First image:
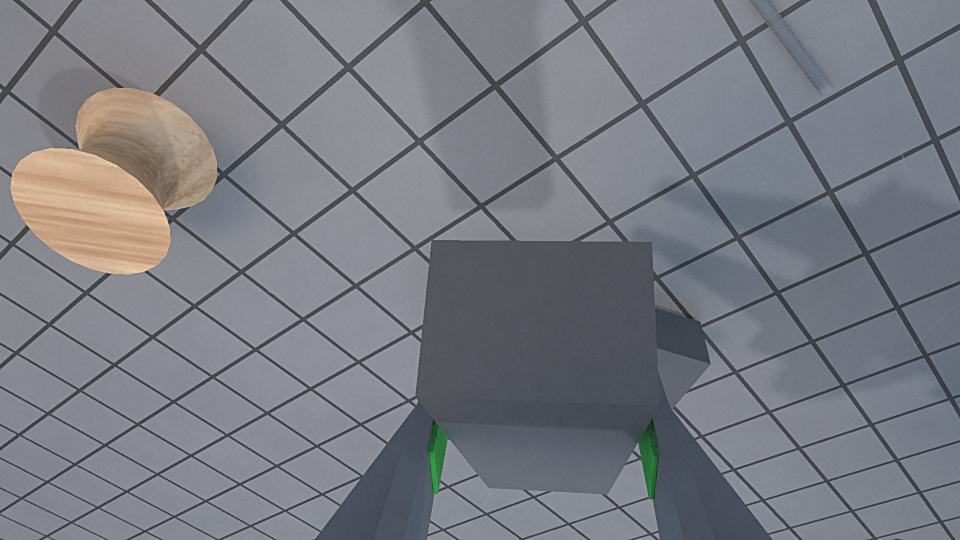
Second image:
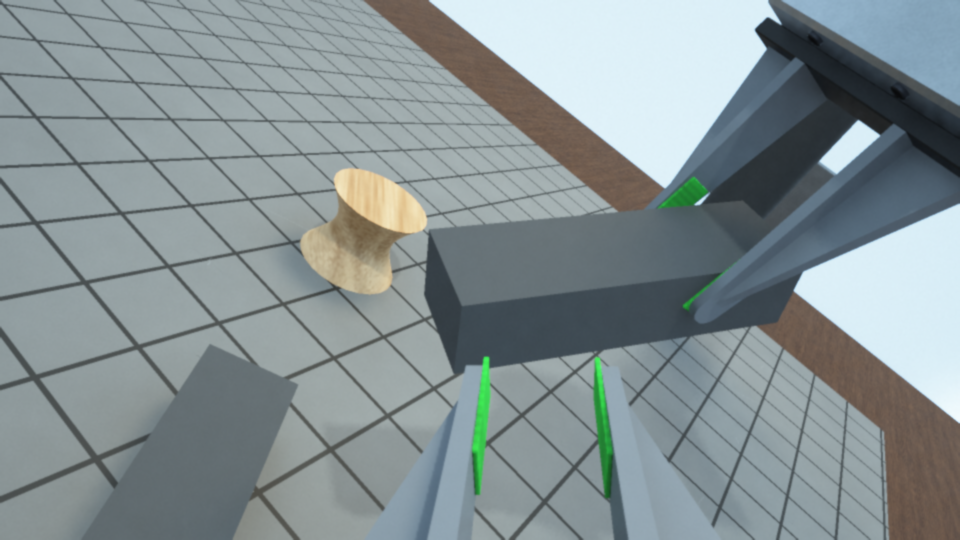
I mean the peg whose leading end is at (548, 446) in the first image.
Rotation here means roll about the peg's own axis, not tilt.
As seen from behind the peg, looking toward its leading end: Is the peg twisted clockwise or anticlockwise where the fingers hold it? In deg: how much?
2 deg clockwise
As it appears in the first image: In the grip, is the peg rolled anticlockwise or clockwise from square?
Clockwise
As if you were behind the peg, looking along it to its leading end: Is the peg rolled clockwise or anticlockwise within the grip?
Clockwise
